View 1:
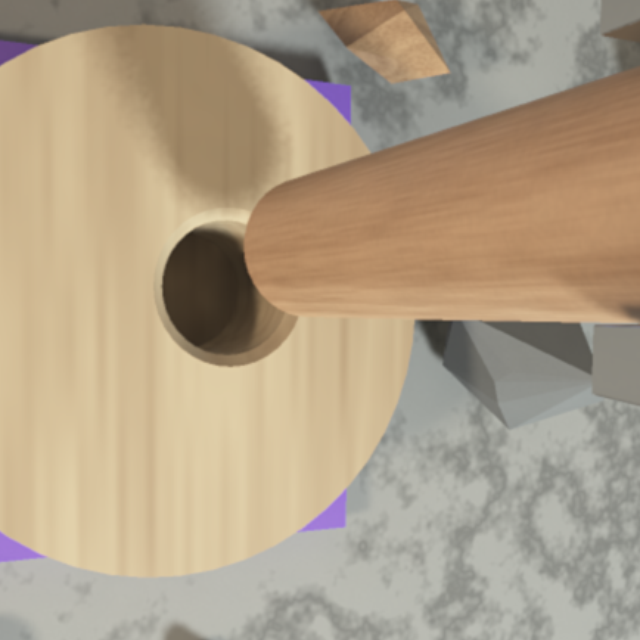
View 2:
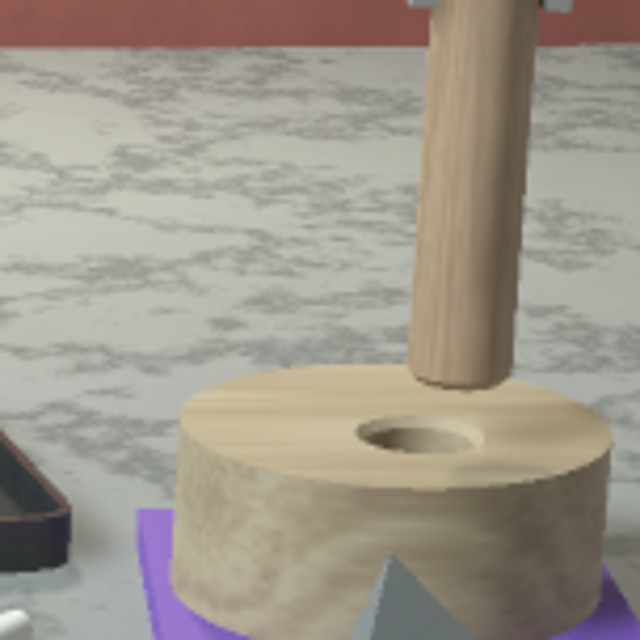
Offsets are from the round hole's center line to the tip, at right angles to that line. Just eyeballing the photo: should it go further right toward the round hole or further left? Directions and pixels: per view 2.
It should go further left.

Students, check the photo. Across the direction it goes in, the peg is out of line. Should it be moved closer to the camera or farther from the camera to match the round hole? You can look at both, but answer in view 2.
Farther

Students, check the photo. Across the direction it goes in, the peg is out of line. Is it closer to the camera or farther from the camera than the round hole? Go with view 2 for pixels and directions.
Closer

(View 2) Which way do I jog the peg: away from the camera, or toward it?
away
